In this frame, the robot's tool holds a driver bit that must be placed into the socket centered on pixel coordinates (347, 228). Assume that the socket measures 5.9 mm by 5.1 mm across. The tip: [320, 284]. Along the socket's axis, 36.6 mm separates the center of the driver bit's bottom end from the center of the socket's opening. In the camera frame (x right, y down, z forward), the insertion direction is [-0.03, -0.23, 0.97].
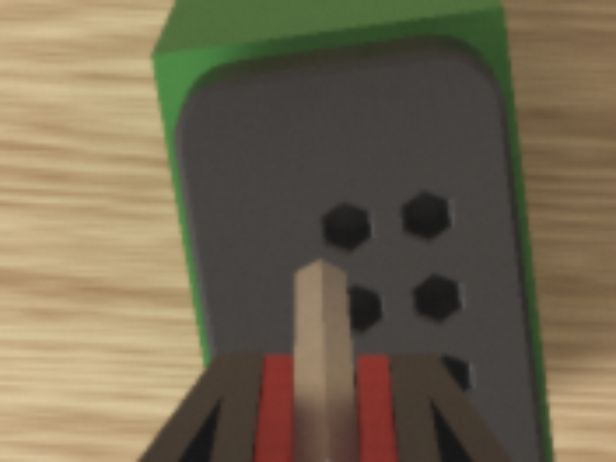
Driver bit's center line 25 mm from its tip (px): [324, 422]
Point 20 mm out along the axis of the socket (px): [354, 298]
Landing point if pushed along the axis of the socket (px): [316, 158]
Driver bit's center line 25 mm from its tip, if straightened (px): [324, 422]

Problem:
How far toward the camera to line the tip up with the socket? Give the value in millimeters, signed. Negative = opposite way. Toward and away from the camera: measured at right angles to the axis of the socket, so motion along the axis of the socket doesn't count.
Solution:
-9

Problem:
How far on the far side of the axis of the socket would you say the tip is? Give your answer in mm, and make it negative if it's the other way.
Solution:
-9

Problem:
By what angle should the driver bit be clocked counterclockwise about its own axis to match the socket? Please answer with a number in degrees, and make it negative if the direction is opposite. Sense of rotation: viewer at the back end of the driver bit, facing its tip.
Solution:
8

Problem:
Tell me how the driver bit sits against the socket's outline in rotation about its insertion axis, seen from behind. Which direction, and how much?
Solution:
Clockwise, 8 degrees
